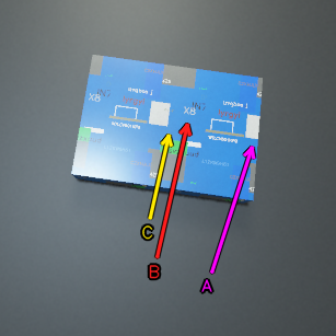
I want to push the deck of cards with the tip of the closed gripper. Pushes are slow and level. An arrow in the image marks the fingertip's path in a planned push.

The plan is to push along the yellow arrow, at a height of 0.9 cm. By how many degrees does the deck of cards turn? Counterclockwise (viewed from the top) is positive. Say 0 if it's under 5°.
0

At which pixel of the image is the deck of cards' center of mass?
[168, 128]

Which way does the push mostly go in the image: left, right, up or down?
up

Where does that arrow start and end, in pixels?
From [150, 217] to [168, 135]
